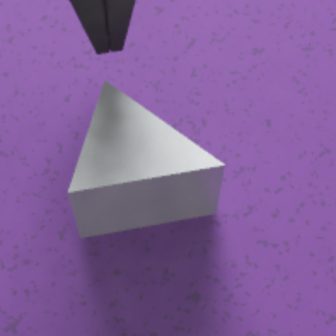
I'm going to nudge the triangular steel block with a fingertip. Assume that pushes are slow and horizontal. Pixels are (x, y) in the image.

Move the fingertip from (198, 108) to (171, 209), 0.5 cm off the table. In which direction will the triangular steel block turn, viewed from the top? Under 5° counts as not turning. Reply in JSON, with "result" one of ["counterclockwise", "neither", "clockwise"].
{"result": "clockwise"}
